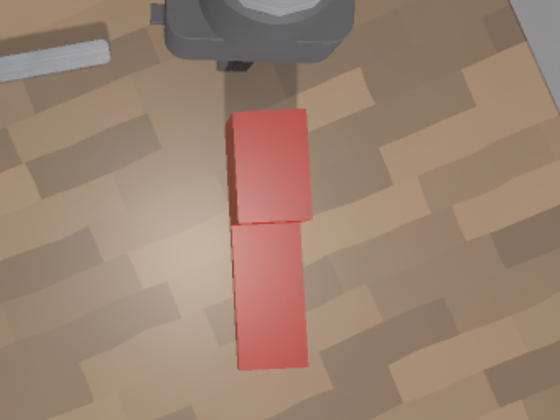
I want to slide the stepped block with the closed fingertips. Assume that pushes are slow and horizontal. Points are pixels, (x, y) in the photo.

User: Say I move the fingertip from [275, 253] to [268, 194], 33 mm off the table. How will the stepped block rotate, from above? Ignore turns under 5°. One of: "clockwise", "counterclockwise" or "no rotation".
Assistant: no rotation
